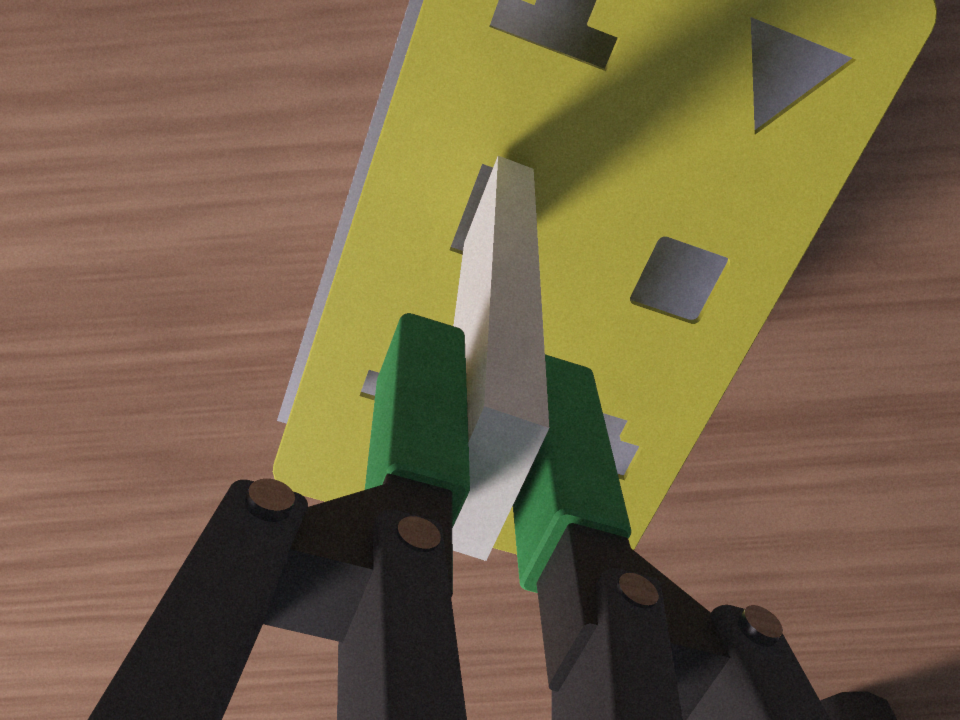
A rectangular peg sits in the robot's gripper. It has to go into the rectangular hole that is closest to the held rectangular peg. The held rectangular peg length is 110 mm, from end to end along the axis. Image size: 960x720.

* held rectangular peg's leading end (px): (498, 206)
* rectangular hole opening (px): (483, 214)
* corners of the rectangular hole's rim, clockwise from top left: (482, 163), (519, 176), (485, 262), (449, 250)
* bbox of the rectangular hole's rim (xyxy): [449, 163, 519, 262]
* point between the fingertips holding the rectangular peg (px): (485, 376)
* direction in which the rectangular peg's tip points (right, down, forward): [0.02, -0.45, 0.89]
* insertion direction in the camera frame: [-0.02, -0.49, 0.87]
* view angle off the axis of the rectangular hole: 22°
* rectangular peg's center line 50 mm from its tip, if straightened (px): (505, 306)
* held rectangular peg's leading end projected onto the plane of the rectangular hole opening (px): (498, 203)

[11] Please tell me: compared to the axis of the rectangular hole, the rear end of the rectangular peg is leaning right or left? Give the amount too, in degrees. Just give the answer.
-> left, 2°

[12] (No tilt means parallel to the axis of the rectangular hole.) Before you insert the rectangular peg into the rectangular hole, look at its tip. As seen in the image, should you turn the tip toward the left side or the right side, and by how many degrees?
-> The left side, 2 degrees

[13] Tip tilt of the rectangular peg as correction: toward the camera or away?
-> As correction, the tip should be tilted 3° toward the camera.

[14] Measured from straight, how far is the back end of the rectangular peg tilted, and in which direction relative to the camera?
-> 3°, toward the camera

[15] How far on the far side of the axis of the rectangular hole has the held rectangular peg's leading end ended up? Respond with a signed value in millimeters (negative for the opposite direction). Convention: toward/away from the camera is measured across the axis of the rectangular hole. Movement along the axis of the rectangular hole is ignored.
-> -2.5

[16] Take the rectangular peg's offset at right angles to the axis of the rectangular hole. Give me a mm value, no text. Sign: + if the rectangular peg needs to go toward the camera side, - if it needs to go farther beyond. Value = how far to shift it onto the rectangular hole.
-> -2.5

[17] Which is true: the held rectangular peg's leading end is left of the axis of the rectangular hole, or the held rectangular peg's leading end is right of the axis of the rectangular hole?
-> right
